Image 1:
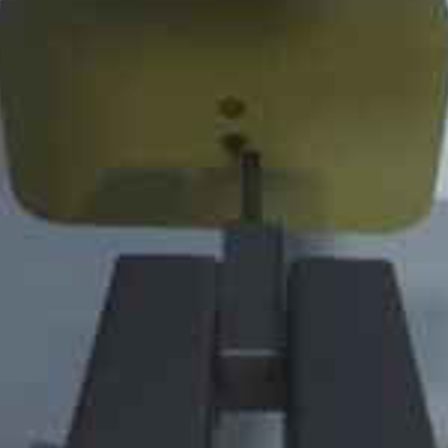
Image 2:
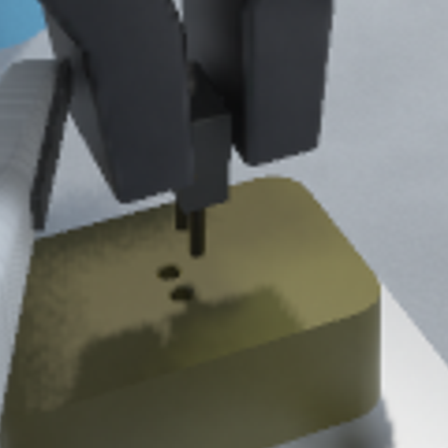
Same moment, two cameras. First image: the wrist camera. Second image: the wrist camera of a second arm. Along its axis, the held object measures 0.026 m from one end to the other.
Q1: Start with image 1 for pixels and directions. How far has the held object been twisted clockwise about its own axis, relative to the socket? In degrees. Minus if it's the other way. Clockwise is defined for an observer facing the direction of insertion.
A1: -1
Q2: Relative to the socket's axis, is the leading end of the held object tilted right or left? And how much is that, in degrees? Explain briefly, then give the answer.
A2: Leading end at [251, 170]
20 mm back along its center line: [252, 328]
If it were straight, that would be at [249, 304]
The difference has a component of 3.8 px right
At about 10.33 px/mm, that's 3.8 / 10.33 = 0.4 mm
Its back end leans asin(0.4 / 20) = 1° that way, so its leading end points left
Final answer: left, 1°
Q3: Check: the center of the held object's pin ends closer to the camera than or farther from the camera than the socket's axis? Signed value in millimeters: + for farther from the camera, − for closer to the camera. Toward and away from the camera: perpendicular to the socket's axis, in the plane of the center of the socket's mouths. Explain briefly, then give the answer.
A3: Image 1: leading end at [251, 170], socket at [231, 128]
Image 2: leading end at [189, 239], socket at [175, 282]
Let g be the gap along the axis, d the offset away from image 1's camera, and s the offset to the right in image 1
s ≈ 2.5 mm
In image 1 it looks 4.7 mm out along the axis: 0.61 g + 0.79 d - 0.01 s = 4.7
In image 2 it looks 5.5 mm out along the axis: 0.77 g - 0.61 d + 0.17 s = 5.5
Solving: g = 7.0 mm, d = 0.6 mm
Final answer: 0.6
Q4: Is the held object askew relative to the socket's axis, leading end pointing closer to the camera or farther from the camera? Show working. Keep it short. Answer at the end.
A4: Leading end at [251, 170]
20 mm back along its center line: [252, 328]
If it were straight, that would be at [249, 304]
The difference has a component of 25.6 px farther from the camera
At about 7.17 px/mm, that's 25.6 / 7.17 = 3.6 mm
Its back end leans asin(3.6 / 20) = 10° that way, so its leading end points closer to the camera
Final answer: closer
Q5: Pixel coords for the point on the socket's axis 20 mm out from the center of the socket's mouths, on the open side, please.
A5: [226, 248]
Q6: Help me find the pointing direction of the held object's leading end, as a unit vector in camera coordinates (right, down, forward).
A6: [0.01, -0.69, 0.72]
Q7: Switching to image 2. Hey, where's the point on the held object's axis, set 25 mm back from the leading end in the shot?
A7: [190, 97]
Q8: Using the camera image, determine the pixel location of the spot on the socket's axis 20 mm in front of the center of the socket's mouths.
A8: [162, 161]
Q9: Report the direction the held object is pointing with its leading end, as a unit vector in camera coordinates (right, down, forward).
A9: [-0.03, 0.76, 0.64]
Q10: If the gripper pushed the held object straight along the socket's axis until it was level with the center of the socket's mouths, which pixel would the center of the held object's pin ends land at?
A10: [193, 280]
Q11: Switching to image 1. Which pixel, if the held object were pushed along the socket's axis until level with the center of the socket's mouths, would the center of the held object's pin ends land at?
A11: [252, 132]
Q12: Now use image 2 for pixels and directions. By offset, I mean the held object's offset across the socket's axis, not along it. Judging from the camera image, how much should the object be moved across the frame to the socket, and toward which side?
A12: 2.5 mm toward the left
